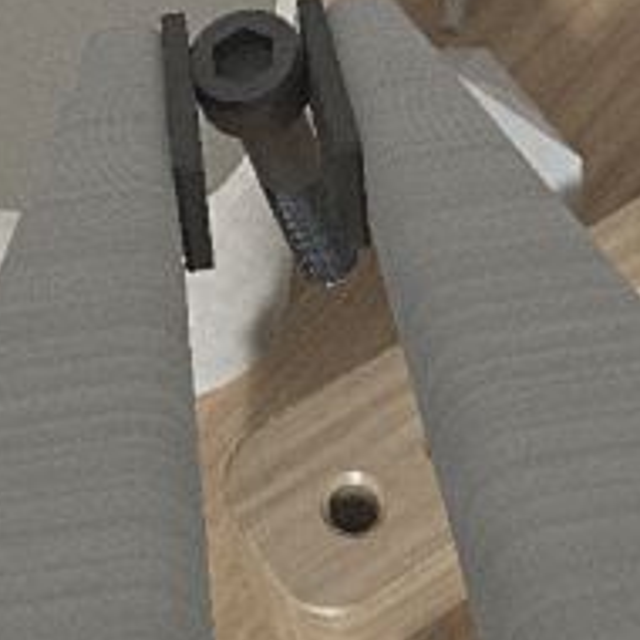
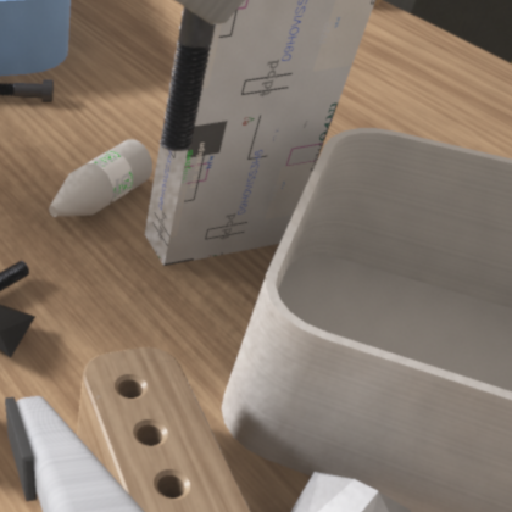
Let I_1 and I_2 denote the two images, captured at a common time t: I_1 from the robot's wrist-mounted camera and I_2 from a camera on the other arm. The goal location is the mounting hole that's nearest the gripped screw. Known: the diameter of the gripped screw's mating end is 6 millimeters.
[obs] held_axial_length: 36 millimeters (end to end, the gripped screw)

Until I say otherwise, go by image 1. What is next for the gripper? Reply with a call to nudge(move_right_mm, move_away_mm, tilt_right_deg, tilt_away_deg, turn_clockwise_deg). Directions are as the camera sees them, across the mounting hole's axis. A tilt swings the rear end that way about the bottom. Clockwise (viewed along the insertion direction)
nudge(2.3, 0.4, 10, 1, 0)
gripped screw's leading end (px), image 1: [328, 257]
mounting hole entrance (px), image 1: [353, 505]
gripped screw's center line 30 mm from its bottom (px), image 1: [258, 93]
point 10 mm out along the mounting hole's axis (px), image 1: [353, 476]
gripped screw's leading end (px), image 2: [175, 145]
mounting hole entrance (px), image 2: [130, 386]
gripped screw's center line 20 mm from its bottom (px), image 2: [196, 31]
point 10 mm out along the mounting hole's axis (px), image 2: [135, 361]
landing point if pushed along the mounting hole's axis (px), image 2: [131, 380]
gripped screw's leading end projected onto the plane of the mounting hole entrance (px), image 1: [335, 508]
